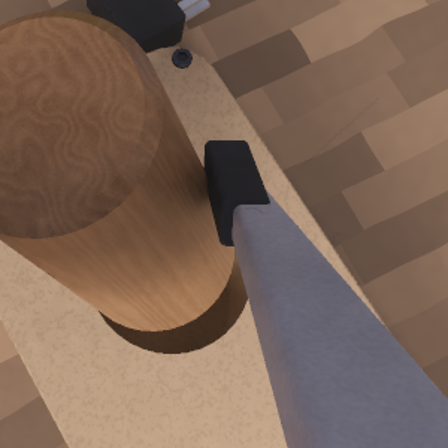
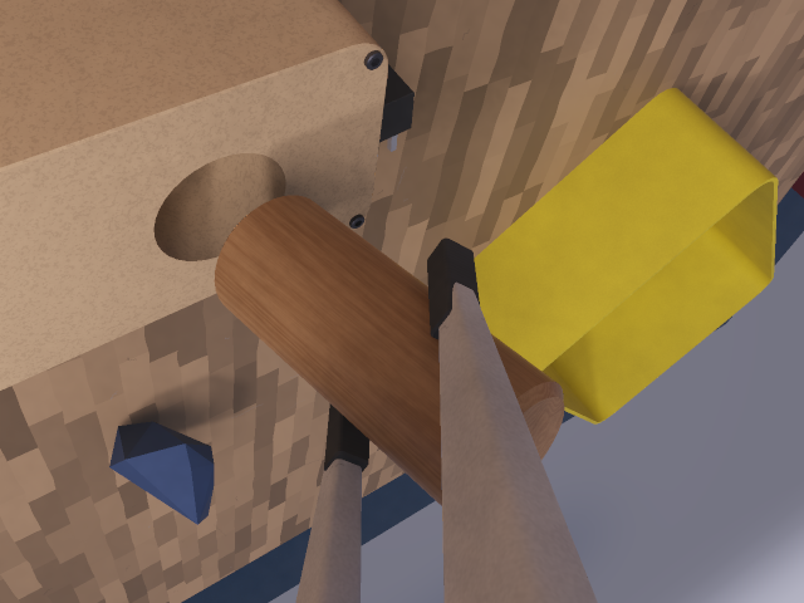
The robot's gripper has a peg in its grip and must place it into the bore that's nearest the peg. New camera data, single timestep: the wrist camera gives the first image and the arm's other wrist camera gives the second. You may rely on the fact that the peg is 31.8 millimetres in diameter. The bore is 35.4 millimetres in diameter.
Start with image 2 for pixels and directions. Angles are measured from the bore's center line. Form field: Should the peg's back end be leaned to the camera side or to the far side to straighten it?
The back end should be leaned 8.8° to the far side.
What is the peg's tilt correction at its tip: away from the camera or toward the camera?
The tip needs 8.8° toward the camera.
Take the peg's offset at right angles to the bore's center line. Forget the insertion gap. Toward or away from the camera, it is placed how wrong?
Too much toward the camera
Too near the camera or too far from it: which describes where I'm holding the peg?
Too near the camera.
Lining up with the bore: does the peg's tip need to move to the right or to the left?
left
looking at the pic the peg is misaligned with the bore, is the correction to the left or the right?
to the left
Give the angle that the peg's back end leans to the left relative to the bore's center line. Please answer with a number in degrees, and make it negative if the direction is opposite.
-11.5
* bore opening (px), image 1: [169, 270]
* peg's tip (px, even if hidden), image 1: [155, 251]
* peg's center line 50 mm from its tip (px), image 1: [92, 176]
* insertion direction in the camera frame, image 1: [0.00, 0.36, 0.93]
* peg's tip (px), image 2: [267, 252]
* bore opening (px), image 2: [222, 209]
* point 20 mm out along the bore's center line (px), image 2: [262, 267]
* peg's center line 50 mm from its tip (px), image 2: [415, 374]
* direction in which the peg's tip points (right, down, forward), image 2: [-0.68, -0.53, 0.50]
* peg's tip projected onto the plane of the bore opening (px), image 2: [228, 197]
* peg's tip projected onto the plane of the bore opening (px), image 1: [150, 270]
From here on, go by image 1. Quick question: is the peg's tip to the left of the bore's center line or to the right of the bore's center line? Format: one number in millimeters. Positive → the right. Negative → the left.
-4.1
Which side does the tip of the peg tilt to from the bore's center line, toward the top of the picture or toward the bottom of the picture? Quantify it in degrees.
down, 1.1°
